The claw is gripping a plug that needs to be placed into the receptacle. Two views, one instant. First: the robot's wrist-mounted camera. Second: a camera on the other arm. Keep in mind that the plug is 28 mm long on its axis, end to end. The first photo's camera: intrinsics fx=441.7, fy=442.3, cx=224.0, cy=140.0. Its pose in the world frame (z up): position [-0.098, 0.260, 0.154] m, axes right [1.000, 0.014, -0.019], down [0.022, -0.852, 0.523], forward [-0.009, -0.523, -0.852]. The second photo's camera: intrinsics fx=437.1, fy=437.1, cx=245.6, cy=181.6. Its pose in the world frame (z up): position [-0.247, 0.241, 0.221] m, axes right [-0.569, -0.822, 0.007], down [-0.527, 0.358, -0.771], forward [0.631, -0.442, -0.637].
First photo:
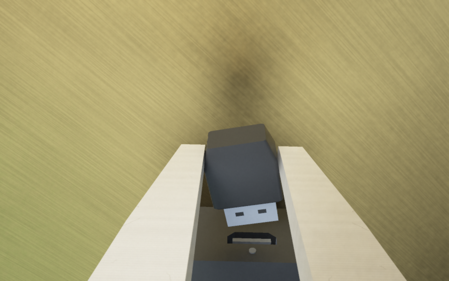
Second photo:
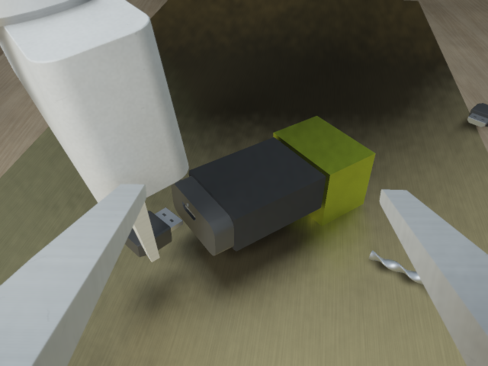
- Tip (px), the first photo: (252, 218)
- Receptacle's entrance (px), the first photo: (251, 238)
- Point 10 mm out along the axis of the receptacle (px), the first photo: (253, 211)
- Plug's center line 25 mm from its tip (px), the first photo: (237, 144)
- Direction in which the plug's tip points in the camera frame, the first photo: [0.18, 0.83, 0.53]
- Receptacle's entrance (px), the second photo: (188, 211)
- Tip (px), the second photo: (174, 216)
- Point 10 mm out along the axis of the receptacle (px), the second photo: (172, 219)
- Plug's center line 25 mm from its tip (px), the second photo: (134, 241)
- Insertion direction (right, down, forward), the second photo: [0.82, -0.36, 0.44]
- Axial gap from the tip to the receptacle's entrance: 0.84 cm
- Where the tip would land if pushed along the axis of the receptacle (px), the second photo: (188, 210)
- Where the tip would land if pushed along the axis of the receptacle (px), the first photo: (251, 240)
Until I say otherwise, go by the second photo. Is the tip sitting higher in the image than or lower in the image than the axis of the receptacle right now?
Higher
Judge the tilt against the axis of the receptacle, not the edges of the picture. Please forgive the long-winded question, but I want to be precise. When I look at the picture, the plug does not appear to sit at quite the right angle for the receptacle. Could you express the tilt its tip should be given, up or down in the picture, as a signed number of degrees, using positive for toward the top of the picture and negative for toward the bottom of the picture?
-7°
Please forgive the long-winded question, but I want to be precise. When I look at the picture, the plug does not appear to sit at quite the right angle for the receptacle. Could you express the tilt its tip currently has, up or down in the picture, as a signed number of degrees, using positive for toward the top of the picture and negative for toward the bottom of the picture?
+7°
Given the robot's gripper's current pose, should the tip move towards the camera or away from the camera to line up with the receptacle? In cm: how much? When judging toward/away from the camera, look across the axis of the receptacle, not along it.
Away, 0.08 cm
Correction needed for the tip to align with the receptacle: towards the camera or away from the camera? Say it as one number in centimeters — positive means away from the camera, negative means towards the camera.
0.08
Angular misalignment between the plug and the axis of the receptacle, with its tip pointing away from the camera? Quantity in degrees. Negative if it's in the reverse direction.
9
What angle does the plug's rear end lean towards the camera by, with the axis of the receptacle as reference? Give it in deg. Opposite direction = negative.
9
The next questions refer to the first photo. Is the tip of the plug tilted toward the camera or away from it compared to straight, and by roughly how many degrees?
Away from the camera, 2°
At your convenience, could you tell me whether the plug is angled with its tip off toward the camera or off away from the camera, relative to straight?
Away
